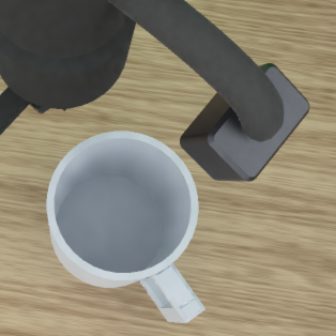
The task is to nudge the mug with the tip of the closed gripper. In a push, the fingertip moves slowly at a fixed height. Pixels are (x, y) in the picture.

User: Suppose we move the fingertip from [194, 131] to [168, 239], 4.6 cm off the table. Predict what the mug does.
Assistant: It slides, and turns clockwise by about 30° (seen from above).
